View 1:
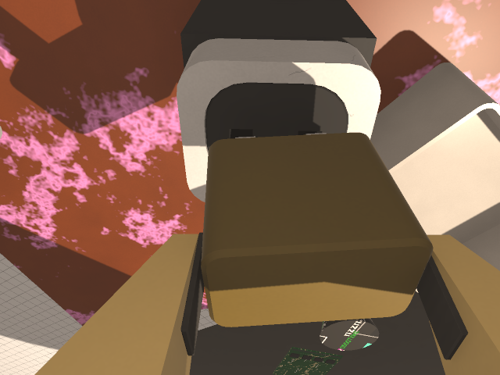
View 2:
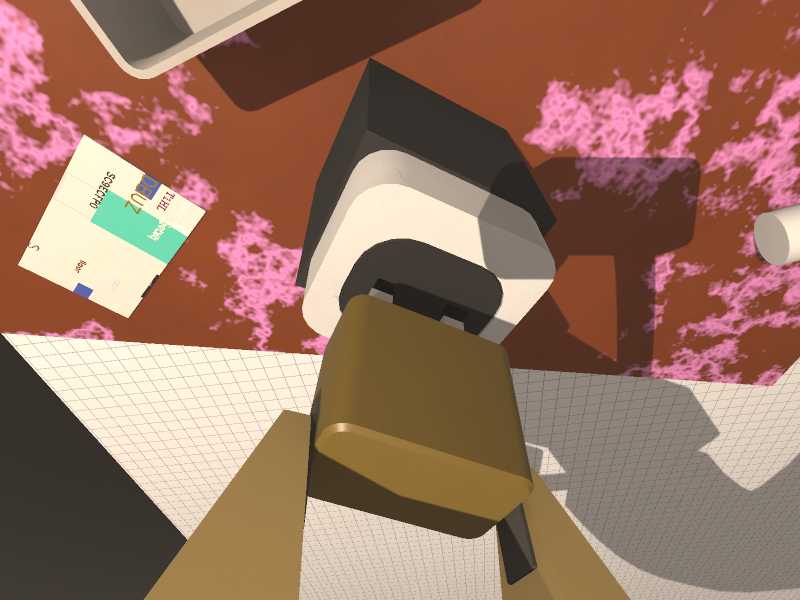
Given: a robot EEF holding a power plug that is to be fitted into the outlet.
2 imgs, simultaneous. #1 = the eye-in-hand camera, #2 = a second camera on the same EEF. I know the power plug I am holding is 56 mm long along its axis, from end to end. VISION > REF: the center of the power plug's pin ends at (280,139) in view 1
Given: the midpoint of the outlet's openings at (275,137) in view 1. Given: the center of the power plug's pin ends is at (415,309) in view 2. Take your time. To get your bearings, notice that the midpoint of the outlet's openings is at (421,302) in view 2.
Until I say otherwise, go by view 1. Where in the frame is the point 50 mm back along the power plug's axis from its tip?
(309,267)
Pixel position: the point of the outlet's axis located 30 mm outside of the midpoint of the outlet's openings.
(278,197)
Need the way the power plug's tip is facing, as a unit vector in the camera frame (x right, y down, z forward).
[-0.05, -0.63, 0.77]
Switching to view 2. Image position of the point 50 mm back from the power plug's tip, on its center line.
(413,465)
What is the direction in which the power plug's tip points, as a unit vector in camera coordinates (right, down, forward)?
[0.03, -0.61, 0.79]
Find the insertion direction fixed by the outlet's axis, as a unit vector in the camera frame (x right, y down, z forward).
[-0.04, -0.64, 0.77]
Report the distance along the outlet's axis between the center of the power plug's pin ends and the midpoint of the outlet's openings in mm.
3 mm
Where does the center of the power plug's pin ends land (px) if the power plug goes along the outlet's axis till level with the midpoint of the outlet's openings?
(415,302)
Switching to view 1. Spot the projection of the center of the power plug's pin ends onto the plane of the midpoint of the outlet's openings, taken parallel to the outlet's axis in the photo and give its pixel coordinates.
(280,134)
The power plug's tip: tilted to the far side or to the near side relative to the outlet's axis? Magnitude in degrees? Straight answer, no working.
Near side, 1°
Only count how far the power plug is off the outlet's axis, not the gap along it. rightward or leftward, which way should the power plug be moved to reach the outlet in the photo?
leftward
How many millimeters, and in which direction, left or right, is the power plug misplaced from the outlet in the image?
2 mm, right
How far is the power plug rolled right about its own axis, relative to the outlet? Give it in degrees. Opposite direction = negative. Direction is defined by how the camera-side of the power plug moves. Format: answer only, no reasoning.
-2
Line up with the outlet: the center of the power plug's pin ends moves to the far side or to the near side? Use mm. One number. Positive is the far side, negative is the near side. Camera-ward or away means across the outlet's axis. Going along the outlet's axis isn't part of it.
1
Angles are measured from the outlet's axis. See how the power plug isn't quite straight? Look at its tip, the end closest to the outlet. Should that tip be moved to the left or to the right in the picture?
Right
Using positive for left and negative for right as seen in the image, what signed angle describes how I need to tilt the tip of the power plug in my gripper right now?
-5°
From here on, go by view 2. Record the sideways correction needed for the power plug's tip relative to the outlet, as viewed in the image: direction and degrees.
Left, 4°
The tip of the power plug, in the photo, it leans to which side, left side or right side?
right
